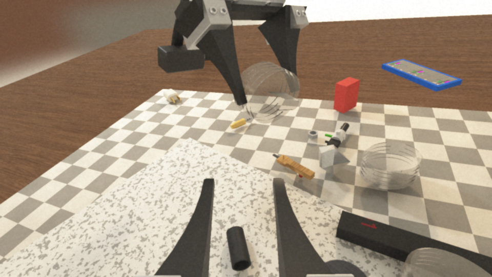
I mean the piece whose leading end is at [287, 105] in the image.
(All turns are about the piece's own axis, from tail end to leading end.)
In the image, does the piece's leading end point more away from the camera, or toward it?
Toward
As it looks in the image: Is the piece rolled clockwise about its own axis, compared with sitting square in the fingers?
Yes
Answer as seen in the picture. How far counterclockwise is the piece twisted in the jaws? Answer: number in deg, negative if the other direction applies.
-12
